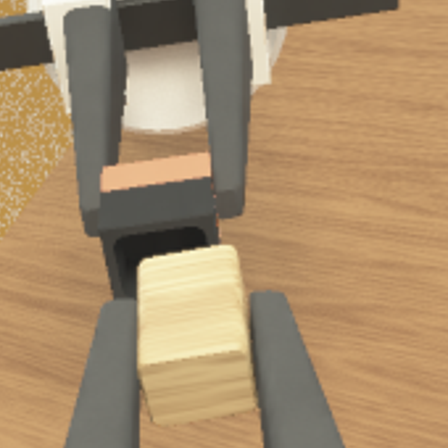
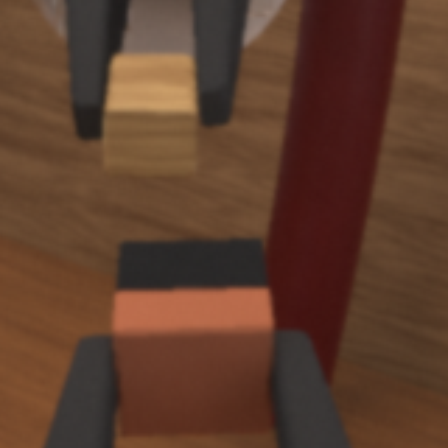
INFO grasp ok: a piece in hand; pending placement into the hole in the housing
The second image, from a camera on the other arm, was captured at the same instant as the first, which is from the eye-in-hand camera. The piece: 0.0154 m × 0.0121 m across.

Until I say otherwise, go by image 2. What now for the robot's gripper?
Turn the piece 3° clockwise, as seen from its rear end. Move the piece 6.7 mm right and 11.7 mm away from the camera. Then push it straight in.
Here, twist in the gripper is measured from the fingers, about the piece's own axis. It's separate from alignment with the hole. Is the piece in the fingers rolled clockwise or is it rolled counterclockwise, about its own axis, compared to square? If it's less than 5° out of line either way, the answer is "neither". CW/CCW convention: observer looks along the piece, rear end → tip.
counterclockwise
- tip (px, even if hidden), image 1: [192, 282]
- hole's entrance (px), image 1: [163, 263]
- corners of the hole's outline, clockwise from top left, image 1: [111, 237], [204, 224], [214, 288], [124, 300]
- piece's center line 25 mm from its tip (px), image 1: [197, 380]
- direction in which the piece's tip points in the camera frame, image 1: [-0.01, -0.62, 0.78]
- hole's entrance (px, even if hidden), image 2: [191, 290]
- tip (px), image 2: [150, 144]
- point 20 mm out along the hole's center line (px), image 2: [190, 229]
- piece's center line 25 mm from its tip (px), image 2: [153, 90]
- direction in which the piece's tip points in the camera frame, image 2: [0.00, 0.59, -0.81]
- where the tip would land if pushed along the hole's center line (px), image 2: [147, 220]
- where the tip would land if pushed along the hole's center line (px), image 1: [188, 200]
